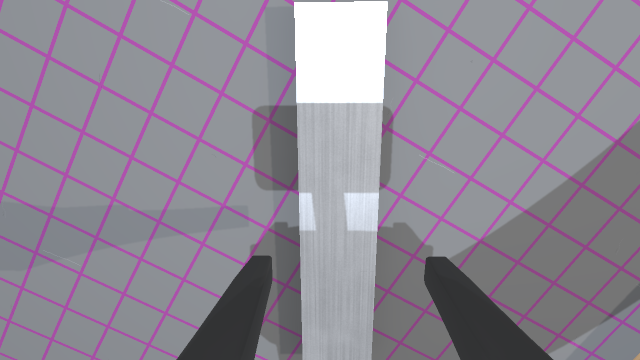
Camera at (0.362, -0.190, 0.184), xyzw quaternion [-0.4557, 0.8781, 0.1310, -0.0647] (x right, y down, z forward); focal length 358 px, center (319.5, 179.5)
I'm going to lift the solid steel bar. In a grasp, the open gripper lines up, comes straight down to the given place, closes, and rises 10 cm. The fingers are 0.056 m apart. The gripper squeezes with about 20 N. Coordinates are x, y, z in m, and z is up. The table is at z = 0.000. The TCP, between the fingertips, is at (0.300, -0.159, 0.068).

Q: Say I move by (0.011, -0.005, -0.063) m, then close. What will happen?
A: It's held firmly, and lifts cleanly.
